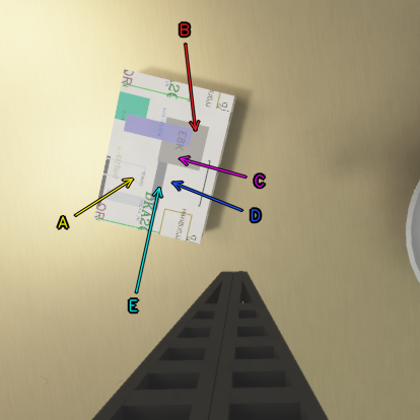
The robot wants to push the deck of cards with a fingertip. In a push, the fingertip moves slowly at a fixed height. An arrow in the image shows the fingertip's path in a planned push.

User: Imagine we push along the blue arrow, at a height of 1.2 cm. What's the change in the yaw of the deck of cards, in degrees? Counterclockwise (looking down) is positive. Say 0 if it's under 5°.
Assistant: -17
